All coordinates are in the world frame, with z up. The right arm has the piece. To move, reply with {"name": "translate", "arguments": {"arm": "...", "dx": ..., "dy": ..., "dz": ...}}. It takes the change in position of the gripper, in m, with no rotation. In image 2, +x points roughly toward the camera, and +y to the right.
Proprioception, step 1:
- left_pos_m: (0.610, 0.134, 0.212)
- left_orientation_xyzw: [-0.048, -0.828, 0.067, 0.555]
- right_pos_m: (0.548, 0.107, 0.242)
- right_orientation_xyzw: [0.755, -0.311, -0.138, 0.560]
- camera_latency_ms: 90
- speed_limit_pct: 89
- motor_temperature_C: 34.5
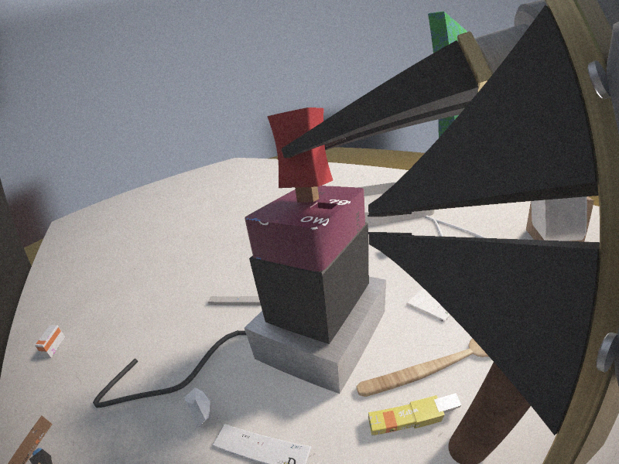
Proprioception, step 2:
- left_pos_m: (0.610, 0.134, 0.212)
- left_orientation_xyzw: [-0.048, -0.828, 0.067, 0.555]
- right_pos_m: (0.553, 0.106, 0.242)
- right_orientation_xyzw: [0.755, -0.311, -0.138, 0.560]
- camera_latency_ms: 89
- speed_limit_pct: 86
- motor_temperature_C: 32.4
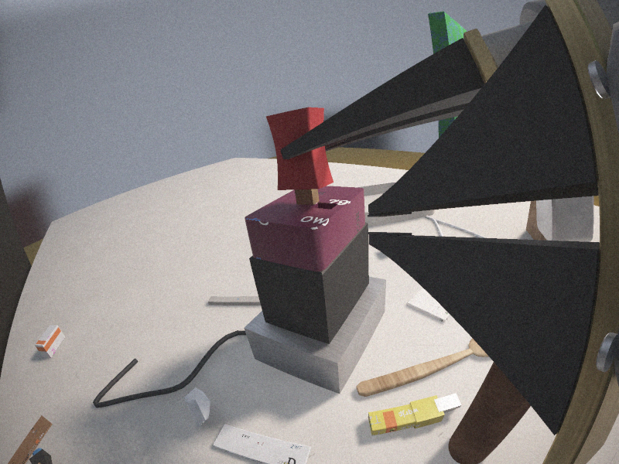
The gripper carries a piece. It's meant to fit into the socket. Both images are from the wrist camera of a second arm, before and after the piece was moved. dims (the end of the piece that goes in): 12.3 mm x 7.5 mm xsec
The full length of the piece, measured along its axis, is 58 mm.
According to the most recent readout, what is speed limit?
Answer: 86%
